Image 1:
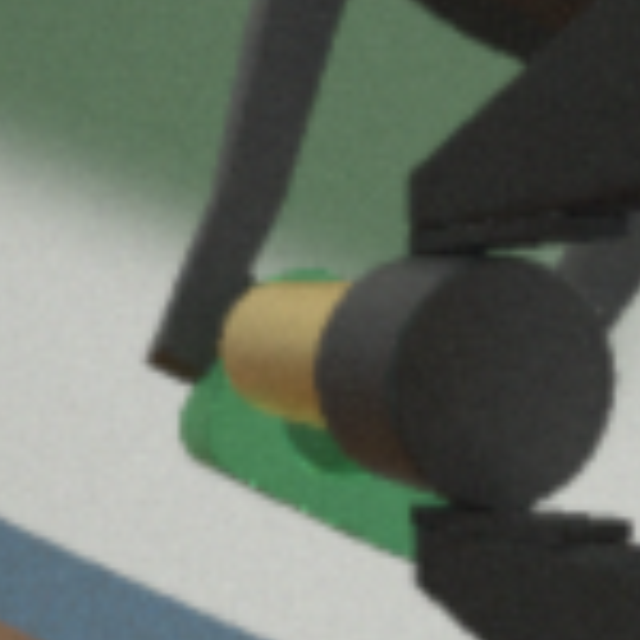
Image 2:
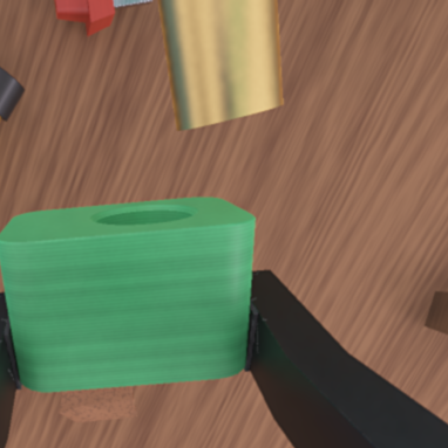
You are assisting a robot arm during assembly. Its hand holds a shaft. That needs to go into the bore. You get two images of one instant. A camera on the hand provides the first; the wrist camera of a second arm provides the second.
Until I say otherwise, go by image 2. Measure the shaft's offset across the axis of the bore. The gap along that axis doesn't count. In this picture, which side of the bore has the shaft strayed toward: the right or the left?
It has strayed toward the right.
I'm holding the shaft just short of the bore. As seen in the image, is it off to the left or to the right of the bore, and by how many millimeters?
To the right, 15 mm
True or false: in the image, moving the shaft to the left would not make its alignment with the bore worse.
True
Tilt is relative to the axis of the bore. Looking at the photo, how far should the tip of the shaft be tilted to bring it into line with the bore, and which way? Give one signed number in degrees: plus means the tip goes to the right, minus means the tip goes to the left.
-9°
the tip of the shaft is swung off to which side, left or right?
right
